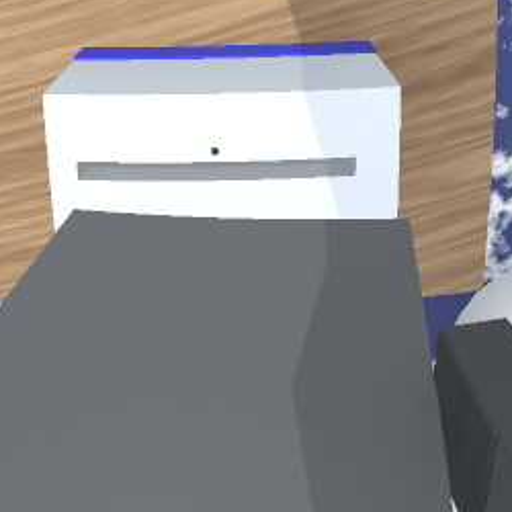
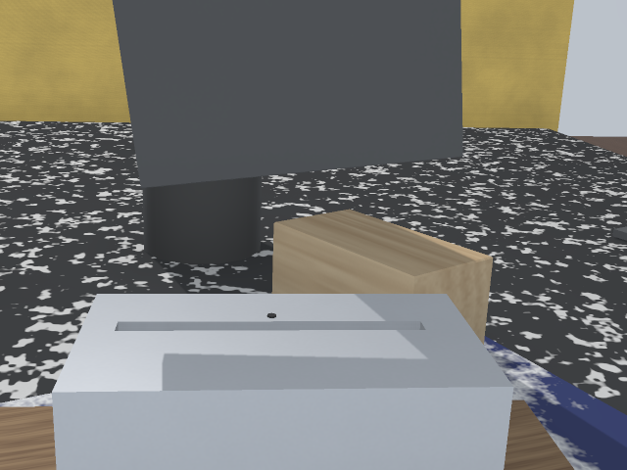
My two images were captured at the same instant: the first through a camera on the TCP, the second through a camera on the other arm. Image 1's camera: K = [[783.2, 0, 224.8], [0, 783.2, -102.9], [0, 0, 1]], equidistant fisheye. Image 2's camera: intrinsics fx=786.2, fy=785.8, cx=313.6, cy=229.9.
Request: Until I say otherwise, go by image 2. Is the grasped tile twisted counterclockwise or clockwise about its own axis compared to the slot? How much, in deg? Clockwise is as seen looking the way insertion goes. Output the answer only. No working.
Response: 0.0 degrees
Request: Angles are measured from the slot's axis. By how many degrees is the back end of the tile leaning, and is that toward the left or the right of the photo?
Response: 6.6°, toward the left.
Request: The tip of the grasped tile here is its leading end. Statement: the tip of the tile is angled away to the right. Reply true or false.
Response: true
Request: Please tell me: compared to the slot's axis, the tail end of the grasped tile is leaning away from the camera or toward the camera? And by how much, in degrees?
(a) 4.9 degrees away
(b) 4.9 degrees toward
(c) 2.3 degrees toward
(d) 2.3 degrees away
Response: c
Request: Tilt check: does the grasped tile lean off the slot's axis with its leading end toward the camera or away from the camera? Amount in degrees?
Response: away, 2.3 degrees
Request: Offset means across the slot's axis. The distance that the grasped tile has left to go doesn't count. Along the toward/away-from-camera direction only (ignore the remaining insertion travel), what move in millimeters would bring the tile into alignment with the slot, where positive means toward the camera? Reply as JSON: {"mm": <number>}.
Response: {"mm": 1.6}
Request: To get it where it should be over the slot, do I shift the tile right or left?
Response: left
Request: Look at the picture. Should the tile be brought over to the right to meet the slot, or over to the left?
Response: left
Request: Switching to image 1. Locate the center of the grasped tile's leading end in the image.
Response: (237, 227)
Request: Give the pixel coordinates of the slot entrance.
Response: (215, 171)
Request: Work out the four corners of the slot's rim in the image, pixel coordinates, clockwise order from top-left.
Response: (76, 161), (355, 156), (355, 175), (78, 180)
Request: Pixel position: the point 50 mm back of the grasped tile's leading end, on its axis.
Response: (190, 385)
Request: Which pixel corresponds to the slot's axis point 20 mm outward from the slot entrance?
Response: (212, 205)
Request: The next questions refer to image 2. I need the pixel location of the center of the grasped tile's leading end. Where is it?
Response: (303, 169)
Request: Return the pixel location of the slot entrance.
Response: (272, 325)
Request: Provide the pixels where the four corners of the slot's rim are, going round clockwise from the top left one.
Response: (117, 321), (420, 321), (425, 329), (114, 330)
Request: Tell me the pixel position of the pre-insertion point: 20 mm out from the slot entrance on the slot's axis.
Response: (275, 237)
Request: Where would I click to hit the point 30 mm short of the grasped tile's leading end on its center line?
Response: (291, 19)
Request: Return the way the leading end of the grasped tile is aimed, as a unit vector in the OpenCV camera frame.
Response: [0.08, 0.94, 0.32]
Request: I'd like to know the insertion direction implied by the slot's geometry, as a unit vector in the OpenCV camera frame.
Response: [-0.04, 0.96, 0.28]
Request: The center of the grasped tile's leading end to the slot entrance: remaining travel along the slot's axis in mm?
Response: 34.1 mm
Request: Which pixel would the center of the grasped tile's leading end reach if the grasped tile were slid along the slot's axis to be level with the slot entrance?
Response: (297, 323)
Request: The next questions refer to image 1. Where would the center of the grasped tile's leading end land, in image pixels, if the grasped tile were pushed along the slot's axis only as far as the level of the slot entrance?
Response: (238, 166)
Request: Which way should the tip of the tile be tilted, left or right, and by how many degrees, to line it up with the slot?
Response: Left, 6.6 degrees
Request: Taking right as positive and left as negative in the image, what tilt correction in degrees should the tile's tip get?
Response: -6.6°
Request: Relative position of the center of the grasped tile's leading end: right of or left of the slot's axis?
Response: right
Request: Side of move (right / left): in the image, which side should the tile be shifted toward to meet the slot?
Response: Left
